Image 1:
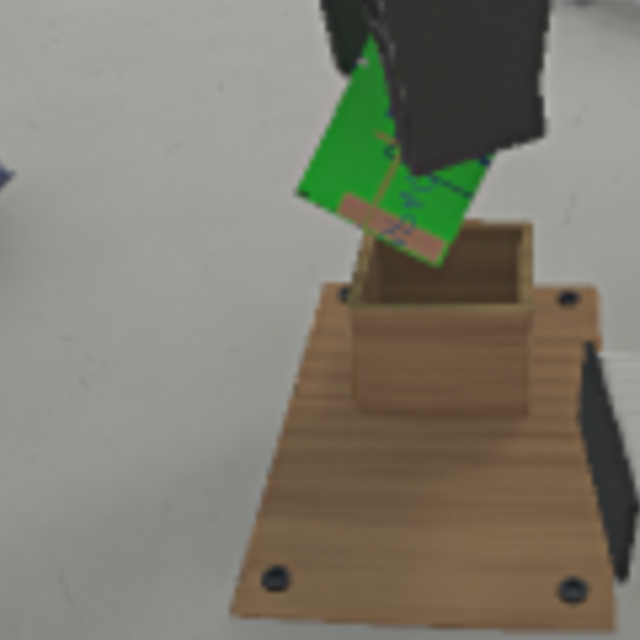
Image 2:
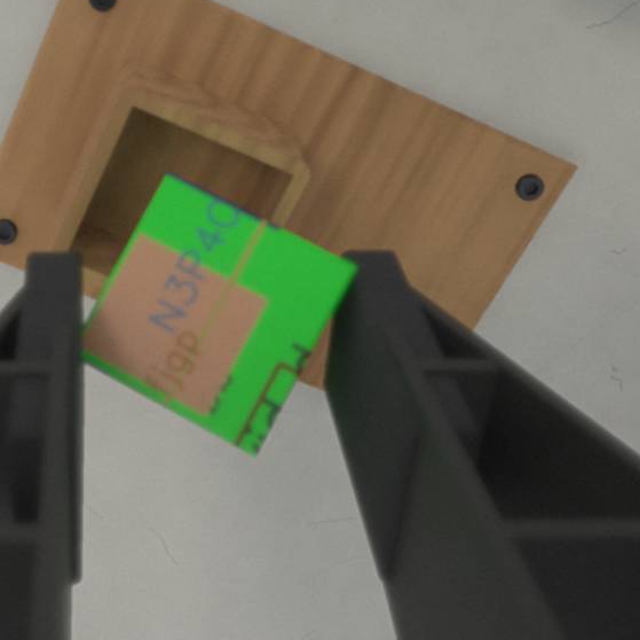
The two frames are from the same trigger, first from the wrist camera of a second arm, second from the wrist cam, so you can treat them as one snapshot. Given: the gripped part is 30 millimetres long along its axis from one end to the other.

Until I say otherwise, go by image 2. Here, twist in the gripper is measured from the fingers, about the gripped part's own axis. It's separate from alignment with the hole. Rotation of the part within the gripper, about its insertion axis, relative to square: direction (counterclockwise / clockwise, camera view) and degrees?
clockwise, 29°
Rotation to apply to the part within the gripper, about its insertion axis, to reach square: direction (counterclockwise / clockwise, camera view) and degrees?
counterclockwise, 29°
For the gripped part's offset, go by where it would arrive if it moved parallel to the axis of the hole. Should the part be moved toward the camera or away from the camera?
toward the camera
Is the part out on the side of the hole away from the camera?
Yes
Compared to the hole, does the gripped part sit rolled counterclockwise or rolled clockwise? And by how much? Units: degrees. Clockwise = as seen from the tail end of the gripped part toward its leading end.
Clockwise, 3 degrees
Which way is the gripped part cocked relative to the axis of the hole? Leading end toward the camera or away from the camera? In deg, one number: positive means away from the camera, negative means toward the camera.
33
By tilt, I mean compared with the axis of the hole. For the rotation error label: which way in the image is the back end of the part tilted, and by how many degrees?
Left, 2°
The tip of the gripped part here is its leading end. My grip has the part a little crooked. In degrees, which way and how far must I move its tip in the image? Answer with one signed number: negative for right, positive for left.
2°
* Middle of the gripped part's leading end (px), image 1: [374, 219]
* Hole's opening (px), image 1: [444, 262]
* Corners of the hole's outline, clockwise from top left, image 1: [377, 224], [521, 226], [519, 305], [359, 302]
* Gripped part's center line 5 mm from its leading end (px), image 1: [389, 188]
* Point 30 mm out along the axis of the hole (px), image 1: [438, 81]
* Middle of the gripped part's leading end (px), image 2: [219, 341]
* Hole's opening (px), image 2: [176, 217]
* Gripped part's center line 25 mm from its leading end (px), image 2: [212, 316]
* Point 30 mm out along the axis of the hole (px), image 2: [187, 313]
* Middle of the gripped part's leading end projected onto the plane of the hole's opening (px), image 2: [212, 299]
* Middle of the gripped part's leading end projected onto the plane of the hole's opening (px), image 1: [379, 295]
